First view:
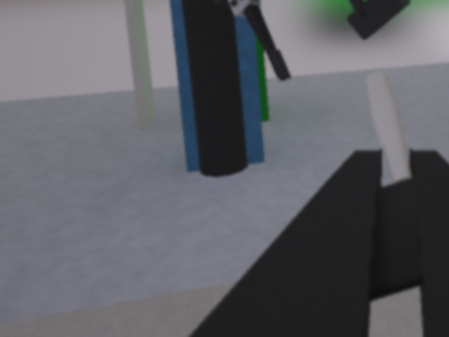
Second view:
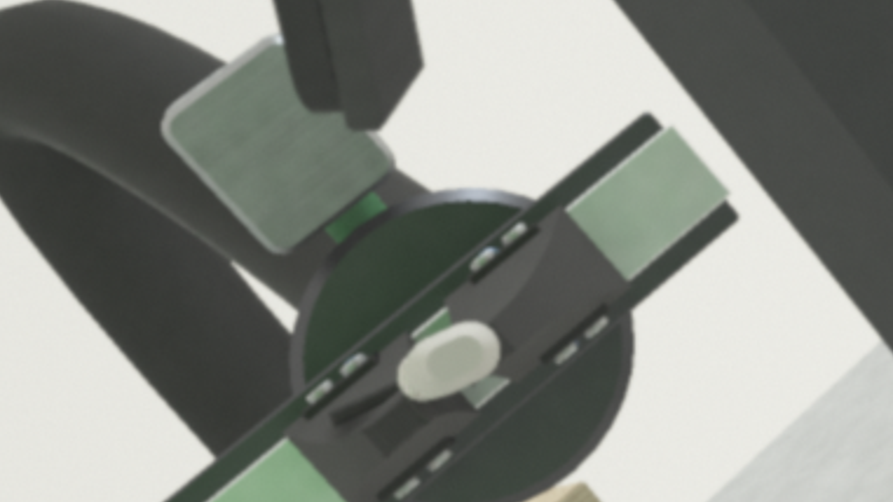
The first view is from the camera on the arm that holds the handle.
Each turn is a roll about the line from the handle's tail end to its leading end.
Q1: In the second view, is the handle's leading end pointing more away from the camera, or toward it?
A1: toward
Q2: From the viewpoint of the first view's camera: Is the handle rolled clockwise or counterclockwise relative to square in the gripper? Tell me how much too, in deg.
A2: 16 deg counterclockwise
